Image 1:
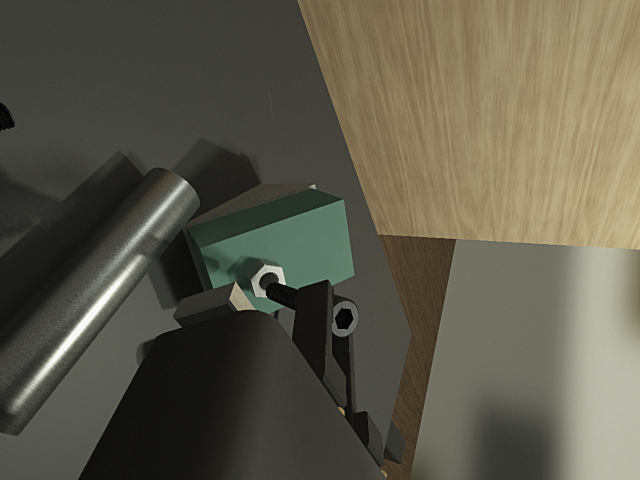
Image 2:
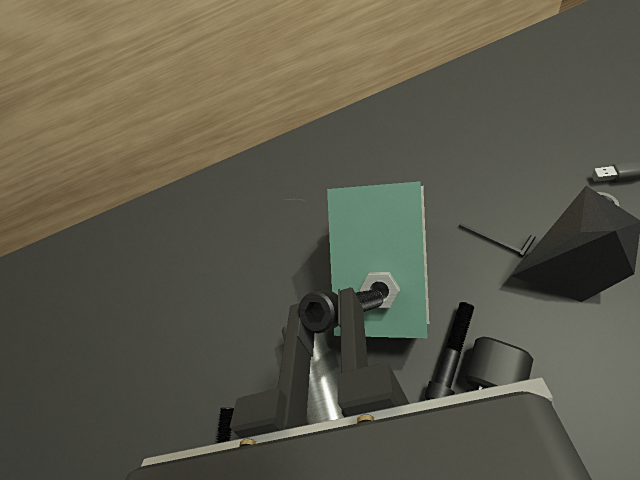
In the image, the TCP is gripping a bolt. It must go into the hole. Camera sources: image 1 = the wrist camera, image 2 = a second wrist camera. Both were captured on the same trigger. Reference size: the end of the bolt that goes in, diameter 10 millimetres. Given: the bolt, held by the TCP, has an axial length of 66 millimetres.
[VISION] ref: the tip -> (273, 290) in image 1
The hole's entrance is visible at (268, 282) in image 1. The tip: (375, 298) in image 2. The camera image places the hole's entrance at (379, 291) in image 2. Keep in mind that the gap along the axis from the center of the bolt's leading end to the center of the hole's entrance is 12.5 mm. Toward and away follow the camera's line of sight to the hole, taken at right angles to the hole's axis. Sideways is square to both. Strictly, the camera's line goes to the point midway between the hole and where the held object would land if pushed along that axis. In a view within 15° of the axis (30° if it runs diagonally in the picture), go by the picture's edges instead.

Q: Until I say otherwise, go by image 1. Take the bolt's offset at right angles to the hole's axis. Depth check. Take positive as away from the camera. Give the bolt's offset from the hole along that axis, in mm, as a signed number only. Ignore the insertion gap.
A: -2

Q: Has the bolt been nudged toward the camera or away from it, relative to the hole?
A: Toward it

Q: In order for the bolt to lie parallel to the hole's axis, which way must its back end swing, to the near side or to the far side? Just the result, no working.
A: far side

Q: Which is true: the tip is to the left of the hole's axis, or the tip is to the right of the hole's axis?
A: left

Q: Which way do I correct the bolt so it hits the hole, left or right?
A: right

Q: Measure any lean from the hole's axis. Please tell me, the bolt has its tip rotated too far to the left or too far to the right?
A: Too far to the left.

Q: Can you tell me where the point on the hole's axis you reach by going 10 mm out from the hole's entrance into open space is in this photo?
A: (275, 289)

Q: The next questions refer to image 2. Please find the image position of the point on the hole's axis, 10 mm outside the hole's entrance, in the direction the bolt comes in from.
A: (377, 294)

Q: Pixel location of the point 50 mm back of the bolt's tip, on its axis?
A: (333, 308)

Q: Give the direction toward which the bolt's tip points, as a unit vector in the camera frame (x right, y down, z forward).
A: [0.48, 0.06, 0.88]

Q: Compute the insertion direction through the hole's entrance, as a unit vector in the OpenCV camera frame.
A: [0.26, -0.03, 0.96]

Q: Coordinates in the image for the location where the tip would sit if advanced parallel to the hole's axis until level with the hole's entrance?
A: (377, 294)

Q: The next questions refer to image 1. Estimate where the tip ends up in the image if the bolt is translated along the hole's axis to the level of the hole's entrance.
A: (265, 282)

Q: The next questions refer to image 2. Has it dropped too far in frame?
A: Yes

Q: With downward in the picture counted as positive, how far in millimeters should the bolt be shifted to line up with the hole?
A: -2 mm

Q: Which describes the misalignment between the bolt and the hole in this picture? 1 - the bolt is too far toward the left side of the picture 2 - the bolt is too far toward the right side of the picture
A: 1

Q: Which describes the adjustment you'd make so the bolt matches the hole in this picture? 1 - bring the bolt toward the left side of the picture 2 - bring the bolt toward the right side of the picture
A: 2
